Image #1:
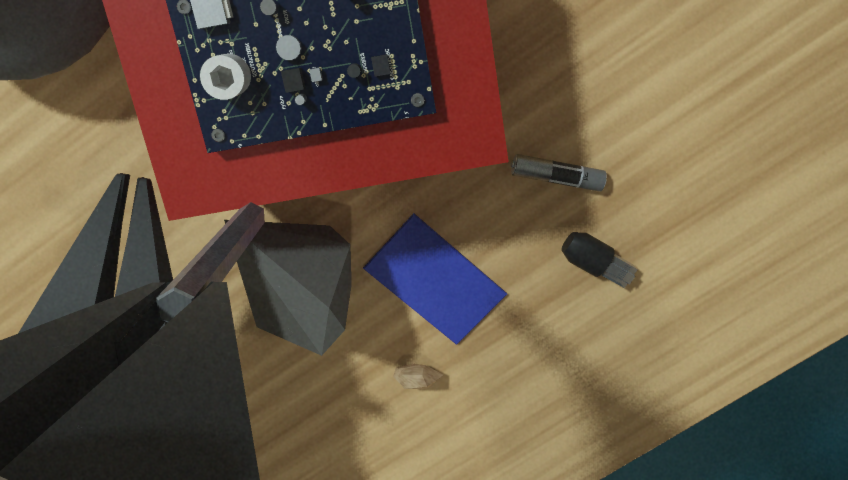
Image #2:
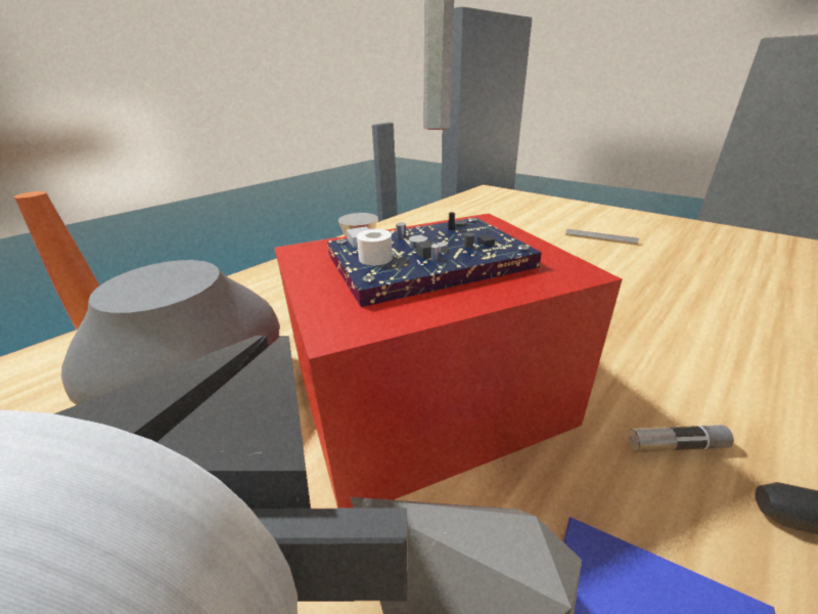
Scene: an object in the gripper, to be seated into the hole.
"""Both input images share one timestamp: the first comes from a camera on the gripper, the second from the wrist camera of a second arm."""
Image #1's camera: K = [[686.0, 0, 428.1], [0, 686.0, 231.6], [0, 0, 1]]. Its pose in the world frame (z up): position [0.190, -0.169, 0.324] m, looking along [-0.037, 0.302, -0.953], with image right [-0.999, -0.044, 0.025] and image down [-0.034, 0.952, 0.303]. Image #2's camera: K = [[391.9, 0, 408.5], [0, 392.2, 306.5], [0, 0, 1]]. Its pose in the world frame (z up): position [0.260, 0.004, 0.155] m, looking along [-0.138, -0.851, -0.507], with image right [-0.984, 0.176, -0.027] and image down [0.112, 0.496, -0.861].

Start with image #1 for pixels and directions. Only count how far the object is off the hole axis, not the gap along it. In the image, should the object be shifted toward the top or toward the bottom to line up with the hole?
Toward the top
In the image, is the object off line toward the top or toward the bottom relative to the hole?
Toward the bottom
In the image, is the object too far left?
No
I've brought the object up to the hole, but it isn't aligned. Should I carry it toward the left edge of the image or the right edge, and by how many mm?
The left edge, 16.0 mm
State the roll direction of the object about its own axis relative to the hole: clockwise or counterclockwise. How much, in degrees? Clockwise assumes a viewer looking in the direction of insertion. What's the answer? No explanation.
Clockwise, 9°
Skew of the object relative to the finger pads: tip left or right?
Left
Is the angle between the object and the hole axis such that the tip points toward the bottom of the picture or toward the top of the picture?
Down
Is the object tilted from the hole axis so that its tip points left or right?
Left
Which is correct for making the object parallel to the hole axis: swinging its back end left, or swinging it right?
Left
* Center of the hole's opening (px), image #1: (222, 77)
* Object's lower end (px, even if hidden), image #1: (252, 215)
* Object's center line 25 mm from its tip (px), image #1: (232, 239)
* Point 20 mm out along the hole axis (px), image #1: (203, 83)
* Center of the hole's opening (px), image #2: (374, 235)
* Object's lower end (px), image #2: (436, 129)
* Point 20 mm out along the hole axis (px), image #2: (370, 184)
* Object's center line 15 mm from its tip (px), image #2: (437, 67)
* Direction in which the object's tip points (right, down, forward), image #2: [0.01, 0.89, 0.46]
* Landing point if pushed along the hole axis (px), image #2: (435, 263)
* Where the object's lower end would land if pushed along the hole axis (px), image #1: (279, 180)
